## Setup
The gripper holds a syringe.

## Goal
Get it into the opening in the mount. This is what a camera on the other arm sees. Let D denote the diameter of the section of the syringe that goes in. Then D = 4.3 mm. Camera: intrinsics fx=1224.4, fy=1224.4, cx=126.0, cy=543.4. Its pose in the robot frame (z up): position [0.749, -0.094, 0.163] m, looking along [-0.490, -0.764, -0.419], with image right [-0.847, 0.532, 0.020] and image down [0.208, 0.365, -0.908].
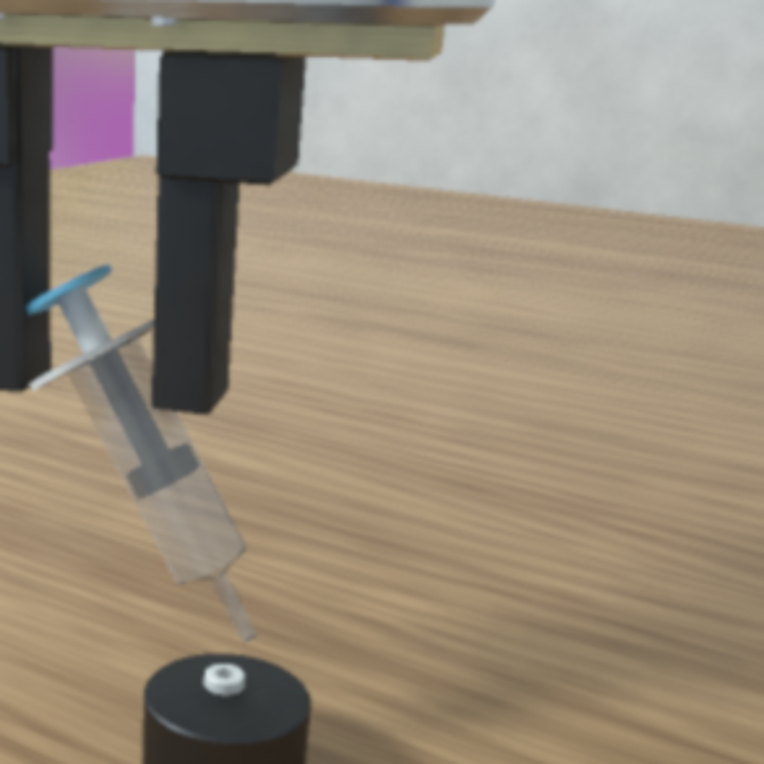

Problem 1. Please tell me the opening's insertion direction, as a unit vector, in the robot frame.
[0.00, 0.00, -1.00]

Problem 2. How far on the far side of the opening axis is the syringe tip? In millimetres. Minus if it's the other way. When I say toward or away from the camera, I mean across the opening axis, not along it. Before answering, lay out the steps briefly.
Leading end at (250, 638), opening at (225, 673)
Gap along the axis ≈ 6.2 mm
Pushed straight in, it lands at (248, 662)
Its miss has a component of 12.7 px to the far side
Scale that way ≈ 2.24 px/mm
Offset = 12.7 / 2.24 = 5.7 mm
So: 5.7

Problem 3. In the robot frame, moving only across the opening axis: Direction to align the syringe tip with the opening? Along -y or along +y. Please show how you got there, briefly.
Move right ≈ -5.1 mm, along [-0.78, 0.63, 0.00]
Move to the far side ≈ -5.7 mm, along [-0.63, -0.78, 0.00]
y: -5.1 × 0.63 + -5.7 × -0.78 = 1.2 mm
So: +y

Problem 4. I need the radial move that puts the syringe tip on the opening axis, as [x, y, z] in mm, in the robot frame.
[7.5, 1.2, 0.0]

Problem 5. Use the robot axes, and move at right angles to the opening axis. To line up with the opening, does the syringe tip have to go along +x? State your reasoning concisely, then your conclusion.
Move right ≈ -5.1 mm, along [-0.78, 0.63, 0.00]
Move to the far side ≈ -5.7 mm, along [-0.63, -0.78, 0.00]
x: -5.1 × -0.78 + -5.7 × -0.63 = 7.6 mm
So: yes

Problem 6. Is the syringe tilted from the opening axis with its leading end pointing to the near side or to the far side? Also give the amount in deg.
14° to the near side

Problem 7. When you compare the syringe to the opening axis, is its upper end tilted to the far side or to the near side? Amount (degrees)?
14° to the far side

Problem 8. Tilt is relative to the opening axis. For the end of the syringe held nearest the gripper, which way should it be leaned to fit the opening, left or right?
right

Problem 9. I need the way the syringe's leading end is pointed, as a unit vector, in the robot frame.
[-0.26, 0.49, -0.83]

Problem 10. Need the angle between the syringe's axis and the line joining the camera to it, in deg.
77

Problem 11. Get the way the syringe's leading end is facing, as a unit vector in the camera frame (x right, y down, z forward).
[0.46, 0.88, 0.11]

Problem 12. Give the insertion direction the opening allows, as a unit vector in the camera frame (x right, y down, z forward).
[-0.02, 0.91, 0.42]

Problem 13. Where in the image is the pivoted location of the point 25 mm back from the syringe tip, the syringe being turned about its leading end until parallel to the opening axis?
(257, 538)

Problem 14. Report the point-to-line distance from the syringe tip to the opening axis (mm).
7.6
